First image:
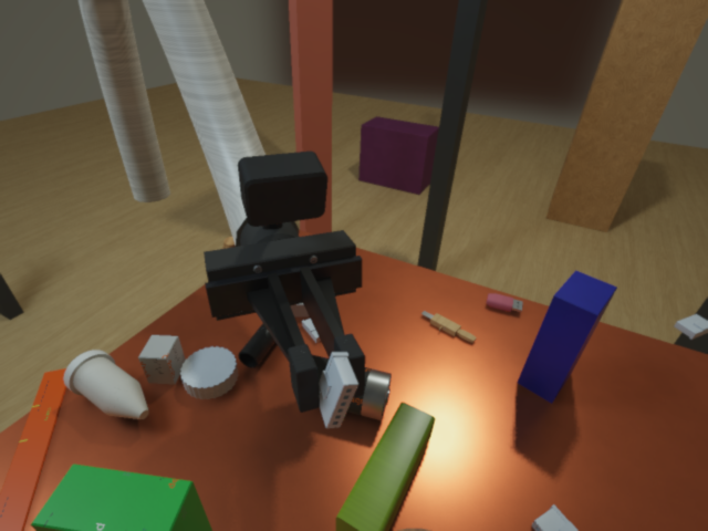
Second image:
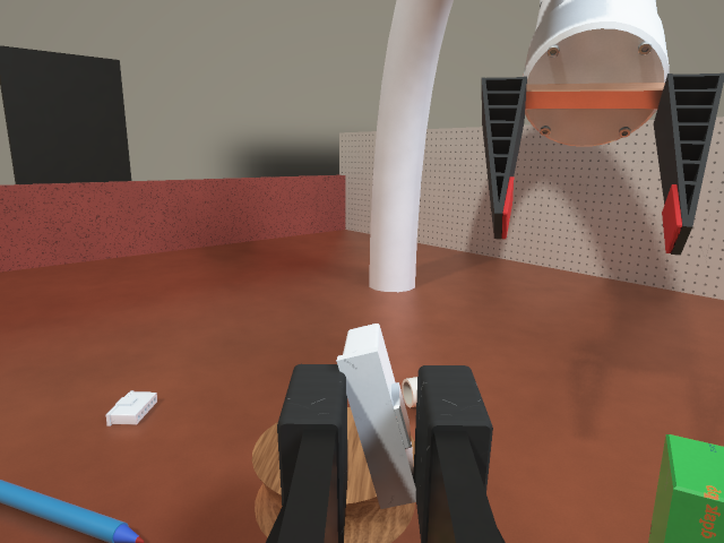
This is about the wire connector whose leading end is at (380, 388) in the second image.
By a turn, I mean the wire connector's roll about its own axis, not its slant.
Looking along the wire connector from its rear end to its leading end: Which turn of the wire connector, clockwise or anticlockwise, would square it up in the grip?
Clockwise
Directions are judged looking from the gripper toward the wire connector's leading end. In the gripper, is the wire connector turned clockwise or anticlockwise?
Anticlockwise
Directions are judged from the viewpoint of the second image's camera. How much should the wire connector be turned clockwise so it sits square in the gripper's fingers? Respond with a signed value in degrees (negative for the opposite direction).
15
